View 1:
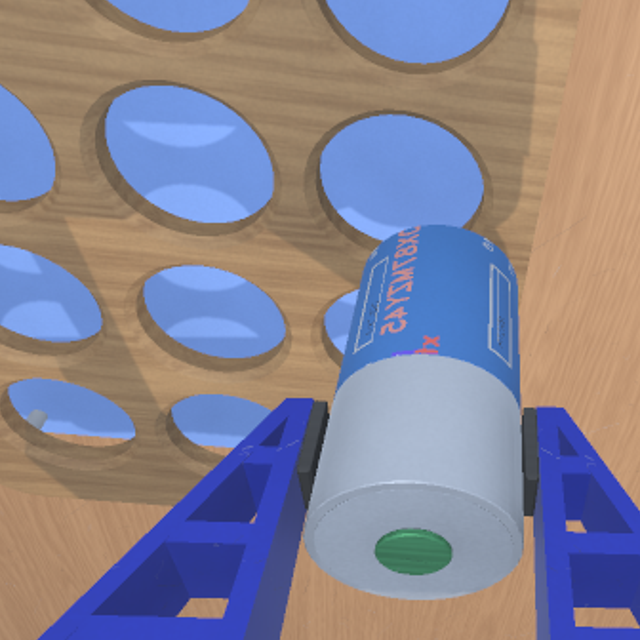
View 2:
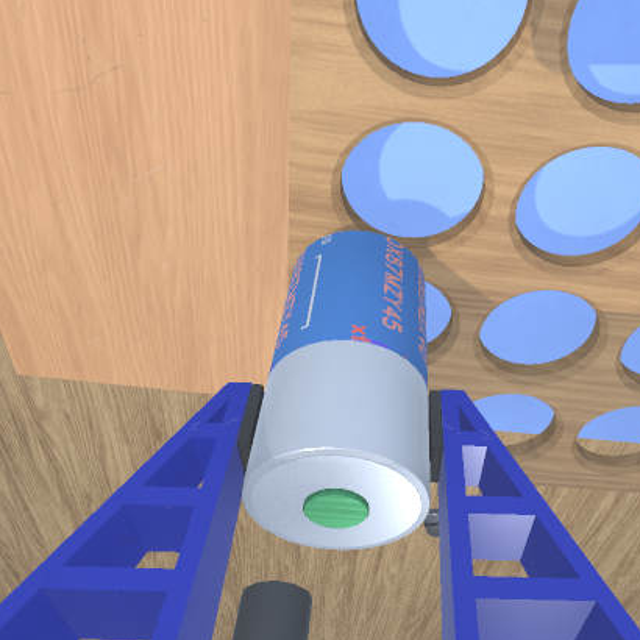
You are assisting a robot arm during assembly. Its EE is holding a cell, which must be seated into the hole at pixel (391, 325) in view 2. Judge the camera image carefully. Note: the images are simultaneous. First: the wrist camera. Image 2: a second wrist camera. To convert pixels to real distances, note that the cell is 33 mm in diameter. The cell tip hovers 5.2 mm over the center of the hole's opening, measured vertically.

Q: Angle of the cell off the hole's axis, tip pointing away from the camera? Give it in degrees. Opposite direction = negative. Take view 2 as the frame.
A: 0.0

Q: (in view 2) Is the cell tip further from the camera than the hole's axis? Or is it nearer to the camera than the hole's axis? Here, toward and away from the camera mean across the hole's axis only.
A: nearer

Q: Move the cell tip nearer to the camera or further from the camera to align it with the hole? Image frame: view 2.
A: further

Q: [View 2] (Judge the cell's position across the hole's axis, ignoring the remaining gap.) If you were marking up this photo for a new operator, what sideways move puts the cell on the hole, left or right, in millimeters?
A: Right, 9.2 mm

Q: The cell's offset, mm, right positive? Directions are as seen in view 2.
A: -9.2 mm
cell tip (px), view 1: (440, 287)
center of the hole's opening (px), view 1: (399, 197)
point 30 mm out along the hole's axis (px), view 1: (380, 293)
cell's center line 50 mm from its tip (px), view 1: (420, 486)
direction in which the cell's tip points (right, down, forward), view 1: [0.00, -0.65, 0.76]
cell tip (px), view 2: (359, 284)
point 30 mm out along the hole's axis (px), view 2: (388, 411)
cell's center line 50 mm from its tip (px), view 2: (342, 452)
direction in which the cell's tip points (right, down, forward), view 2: [0.00, -0.65, 0.76]
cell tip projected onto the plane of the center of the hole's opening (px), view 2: (360, 271)
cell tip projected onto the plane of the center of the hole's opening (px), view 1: (442, 271)

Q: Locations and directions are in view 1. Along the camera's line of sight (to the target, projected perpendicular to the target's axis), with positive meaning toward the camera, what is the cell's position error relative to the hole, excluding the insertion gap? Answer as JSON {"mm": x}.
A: {"mm": -17.6}

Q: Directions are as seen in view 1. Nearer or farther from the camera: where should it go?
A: nearer
